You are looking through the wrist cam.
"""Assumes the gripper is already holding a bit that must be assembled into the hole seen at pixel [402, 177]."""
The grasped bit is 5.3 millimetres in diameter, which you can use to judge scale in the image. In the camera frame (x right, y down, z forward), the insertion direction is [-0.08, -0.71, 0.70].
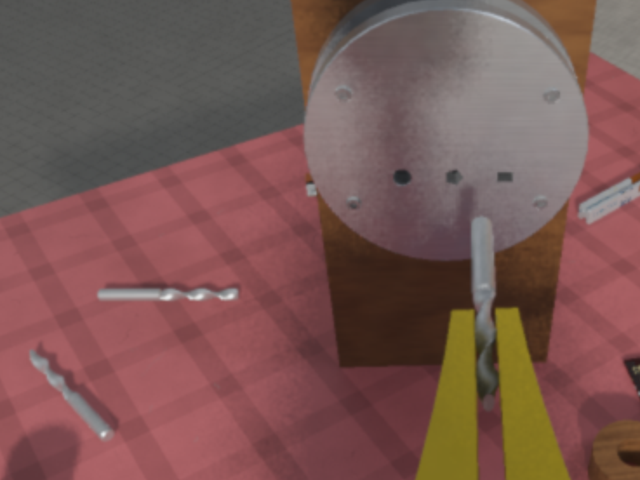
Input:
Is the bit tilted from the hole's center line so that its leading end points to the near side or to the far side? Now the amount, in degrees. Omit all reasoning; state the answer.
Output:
0°
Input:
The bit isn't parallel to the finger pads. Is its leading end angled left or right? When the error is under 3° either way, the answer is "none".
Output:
none
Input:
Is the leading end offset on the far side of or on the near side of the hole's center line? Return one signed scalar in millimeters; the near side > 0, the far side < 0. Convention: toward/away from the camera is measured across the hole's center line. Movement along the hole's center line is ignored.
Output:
15
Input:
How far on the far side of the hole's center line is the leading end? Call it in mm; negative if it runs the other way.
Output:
-15
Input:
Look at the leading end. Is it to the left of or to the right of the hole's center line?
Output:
right
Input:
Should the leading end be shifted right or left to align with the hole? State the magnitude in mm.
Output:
21 mm left
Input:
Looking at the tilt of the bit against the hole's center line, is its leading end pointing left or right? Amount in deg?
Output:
3° right
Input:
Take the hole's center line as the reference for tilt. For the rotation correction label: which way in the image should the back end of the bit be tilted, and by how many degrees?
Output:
Right, 3°
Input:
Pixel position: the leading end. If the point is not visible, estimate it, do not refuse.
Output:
[481, 224]
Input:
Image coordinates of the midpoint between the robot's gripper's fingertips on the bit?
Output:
[485, 327]
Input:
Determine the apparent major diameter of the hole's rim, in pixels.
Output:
18
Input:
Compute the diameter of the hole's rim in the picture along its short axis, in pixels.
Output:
15
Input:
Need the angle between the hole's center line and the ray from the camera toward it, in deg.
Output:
33
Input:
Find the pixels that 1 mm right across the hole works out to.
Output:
3.3
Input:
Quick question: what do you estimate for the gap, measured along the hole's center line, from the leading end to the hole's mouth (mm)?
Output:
45
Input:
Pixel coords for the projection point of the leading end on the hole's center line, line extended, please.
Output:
[402, 273]
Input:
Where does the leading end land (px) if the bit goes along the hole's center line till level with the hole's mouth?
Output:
[470, 130]
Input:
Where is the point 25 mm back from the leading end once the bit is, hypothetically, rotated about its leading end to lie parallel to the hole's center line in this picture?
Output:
[489, 290]
